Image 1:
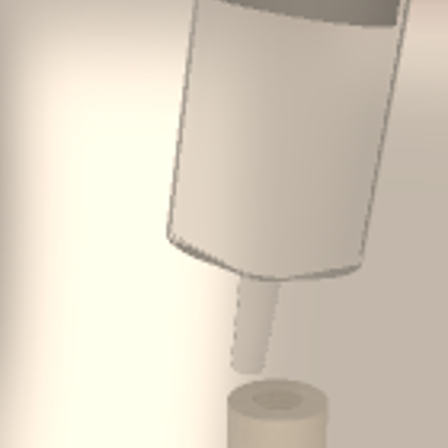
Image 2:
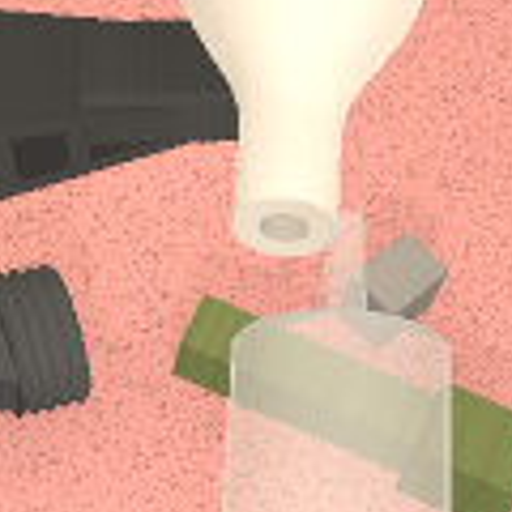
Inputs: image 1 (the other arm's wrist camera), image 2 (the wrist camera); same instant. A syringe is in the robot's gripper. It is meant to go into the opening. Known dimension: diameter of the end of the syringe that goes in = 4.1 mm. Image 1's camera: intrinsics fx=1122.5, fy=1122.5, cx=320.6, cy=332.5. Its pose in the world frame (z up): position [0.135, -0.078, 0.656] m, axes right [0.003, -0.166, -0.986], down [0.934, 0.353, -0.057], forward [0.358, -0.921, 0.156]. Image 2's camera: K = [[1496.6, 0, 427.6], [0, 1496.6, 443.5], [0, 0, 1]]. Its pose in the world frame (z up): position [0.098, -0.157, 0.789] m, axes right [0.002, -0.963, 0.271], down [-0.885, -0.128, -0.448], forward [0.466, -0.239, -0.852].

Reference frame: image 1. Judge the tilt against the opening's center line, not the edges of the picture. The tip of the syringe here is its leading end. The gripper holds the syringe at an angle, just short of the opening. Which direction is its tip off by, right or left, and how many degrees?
Left, 7 degrees

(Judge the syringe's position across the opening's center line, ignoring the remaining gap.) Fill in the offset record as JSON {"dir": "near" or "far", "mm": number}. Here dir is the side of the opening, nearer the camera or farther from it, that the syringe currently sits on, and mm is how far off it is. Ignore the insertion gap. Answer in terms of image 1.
{"dir": "far", "mm": 5.8}

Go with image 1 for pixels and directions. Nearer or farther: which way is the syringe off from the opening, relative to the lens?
Farther
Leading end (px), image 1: (246, 368)
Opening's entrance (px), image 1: (277, 399)
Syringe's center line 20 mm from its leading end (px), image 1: (275, 175)
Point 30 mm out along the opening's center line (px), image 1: (285, 85)
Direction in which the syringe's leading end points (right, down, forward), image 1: [-0.16, 0.92, 0.35]
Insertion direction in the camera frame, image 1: [-0.03, 0.93, 0.36]
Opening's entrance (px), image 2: (284, 228)
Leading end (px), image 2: (347, 218)
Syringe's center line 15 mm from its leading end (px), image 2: (341, 373)
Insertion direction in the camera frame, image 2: [0.01, -0.90, 0.43]
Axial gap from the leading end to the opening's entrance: 0.8 mm
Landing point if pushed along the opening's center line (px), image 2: (347, 211)
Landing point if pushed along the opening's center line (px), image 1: (246, 375)

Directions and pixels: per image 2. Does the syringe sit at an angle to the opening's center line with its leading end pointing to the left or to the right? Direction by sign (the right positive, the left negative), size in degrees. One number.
-1

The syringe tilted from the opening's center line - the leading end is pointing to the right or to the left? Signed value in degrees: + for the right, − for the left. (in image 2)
-1
